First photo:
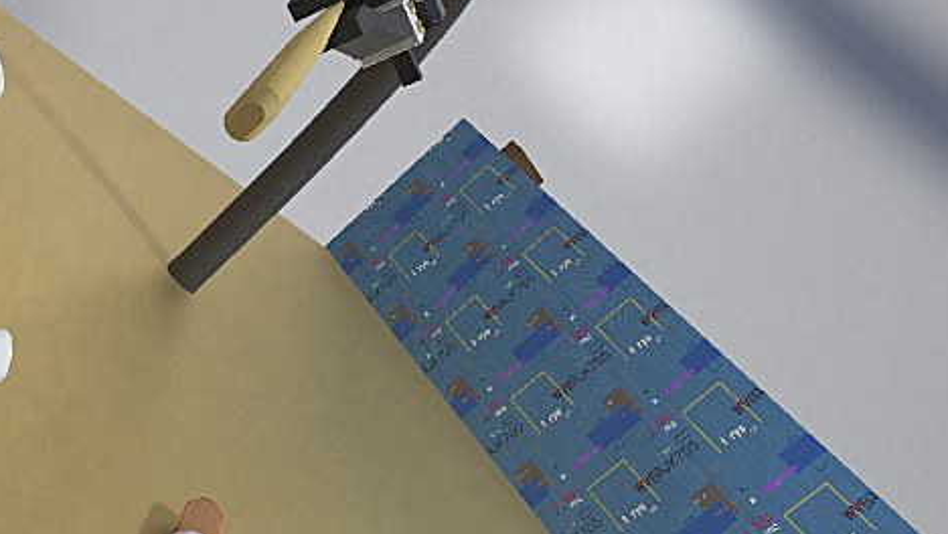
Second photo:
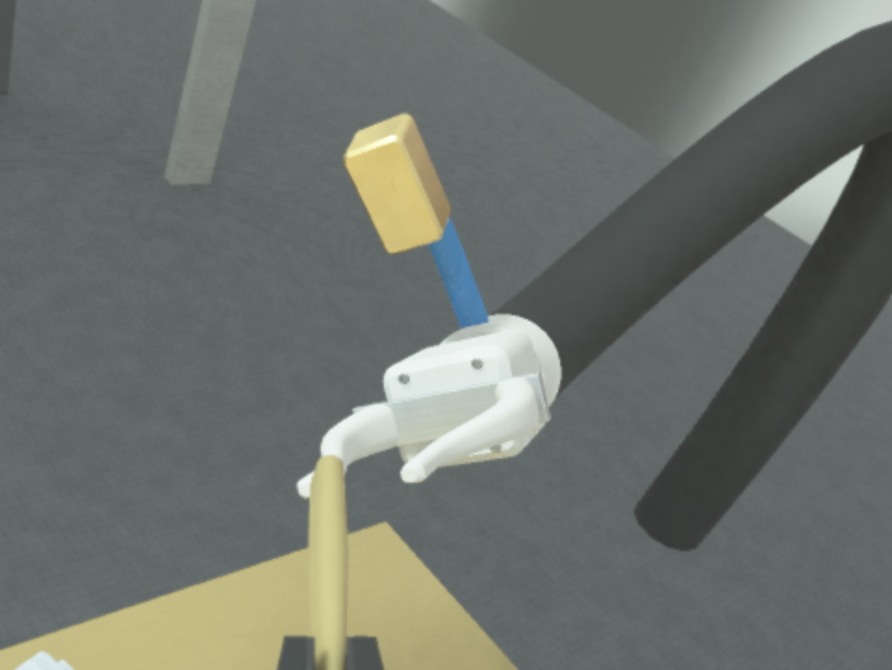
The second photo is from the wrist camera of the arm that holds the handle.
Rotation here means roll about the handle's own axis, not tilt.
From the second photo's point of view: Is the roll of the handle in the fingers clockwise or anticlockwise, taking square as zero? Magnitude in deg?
19 deg clockwise

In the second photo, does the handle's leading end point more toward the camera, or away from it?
away

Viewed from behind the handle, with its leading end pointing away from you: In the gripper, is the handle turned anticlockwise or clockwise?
clockwise

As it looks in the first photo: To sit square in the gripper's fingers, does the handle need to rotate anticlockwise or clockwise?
clockwise
